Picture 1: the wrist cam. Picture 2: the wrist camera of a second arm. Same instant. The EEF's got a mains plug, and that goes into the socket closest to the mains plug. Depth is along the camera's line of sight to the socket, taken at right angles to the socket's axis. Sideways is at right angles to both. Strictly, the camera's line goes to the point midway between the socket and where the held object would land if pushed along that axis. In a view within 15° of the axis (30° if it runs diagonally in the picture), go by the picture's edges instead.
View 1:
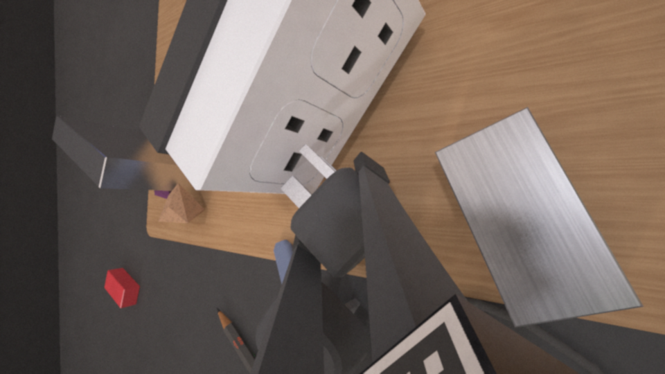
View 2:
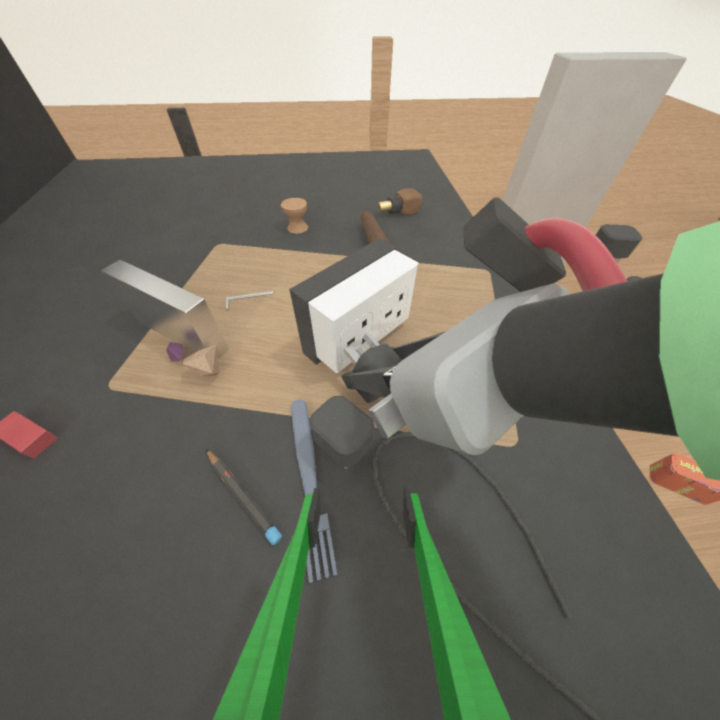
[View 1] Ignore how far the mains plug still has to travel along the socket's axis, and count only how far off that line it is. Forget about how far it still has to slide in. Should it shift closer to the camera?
Yes
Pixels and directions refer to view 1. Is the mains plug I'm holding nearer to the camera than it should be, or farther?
It's farther than it should be.
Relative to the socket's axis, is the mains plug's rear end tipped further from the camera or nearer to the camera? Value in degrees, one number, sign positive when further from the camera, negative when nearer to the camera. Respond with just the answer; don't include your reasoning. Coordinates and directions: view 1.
12
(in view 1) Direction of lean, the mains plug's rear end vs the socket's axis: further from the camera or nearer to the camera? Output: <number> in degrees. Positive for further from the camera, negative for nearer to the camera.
12
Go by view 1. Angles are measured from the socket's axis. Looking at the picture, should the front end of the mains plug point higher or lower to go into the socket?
lower
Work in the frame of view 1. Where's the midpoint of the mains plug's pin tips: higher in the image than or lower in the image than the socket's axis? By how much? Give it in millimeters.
8.0 mm lower
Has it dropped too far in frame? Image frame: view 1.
Yes
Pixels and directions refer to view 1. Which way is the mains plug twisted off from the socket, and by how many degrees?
Clockwise, 15°
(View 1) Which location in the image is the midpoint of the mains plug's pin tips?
x=298, y=170
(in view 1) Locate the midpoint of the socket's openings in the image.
x=300, y=148
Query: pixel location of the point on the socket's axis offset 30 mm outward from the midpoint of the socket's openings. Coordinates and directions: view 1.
x=345, y=187
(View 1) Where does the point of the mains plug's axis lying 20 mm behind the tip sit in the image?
x=328, y=200
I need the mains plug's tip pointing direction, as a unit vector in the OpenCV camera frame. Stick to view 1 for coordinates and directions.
[-0.69, -0.68, 0.27]
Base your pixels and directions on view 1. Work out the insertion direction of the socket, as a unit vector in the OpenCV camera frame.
[-0.66, -0.59, 0.46]
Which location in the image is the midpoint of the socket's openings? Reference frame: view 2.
x=356, y=337
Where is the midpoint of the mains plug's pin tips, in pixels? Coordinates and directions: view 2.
x=353, y=345
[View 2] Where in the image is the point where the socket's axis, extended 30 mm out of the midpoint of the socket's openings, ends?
x=381, y=355
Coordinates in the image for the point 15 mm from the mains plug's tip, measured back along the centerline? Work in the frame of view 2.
x=363, y=357
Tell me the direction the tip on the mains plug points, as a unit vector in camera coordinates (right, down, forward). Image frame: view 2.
[-0.61, -0.72, 0.33]
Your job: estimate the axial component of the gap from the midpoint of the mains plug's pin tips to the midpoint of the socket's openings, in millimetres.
4.5
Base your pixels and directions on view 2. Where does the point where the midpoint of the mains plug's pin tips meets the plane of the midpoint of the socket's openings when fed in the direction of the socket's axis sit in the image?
x=349, y=343
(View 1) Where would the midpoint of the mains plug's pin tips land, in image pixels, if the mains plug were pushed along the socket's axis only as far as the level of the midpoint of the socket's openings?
x=292, y=164
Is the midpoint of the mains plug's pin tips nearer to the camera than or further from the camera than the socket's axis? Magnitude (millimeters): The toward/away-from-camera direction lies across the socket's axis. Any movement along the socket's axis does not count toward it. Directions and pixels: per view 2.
3.9 mm nearer
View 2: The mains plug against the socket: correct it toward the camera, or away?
away
